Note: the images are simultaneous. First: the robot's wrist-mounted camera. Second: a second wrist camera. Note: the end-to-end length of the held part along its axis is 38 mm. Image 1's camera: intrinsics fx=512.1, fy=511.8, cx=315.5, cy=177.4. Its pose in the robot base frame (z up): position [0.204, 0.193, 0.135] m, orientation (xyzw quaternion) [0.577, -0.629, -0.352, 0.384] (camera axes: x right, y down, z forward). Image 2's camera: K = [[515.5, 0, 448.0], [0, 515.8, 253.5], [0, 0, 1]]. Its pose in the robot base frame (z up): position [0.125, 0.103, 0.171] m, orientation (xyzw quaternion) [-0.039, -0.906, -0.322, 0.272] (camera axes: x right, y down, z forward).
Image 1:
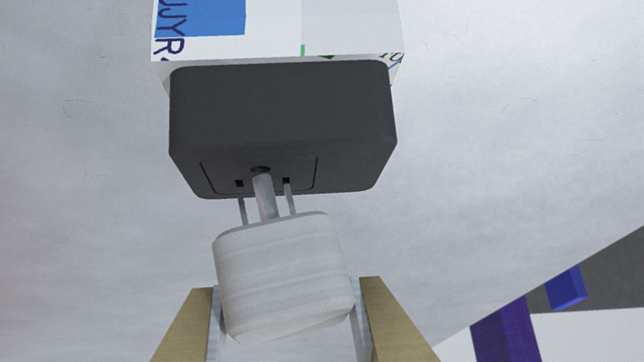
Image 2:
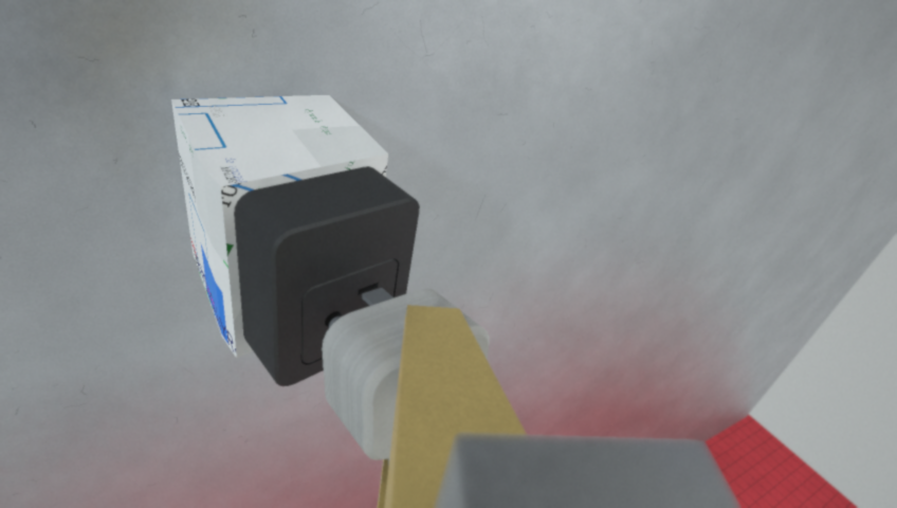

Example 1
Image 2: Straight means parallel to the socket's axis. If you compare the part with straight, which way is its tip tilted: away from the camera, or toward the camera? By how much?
Away from the camera, 11 degrees
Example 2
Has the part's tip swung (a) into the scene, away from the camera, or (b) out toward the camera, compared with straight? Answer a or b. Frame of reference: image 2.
a
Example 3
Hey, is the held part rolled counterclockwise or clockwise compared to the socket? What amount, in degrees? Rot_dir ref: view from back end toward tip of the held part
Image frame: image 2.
0°
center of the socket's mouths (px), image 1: (261, 176)
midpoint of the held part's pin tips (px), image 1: (262, 185)
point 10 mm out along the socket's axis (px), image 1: (263, 213)
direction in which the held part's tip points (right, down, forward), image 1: [-0.24, -0.90, 0.37]
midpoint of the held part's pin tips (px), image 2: (355, 316)
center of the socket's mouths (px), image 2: (351, 311)
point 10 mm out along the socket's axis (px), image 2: (371, 333)
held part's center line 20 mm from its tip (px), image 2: (393, 355)
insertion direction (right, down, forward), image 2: [-0.65, -0.52, 0.55]
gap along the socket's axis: 2.4 mm
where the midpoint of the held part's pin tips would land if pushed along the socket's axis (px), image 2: (350, 311)
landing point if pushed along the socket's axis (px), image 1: (262, 176)
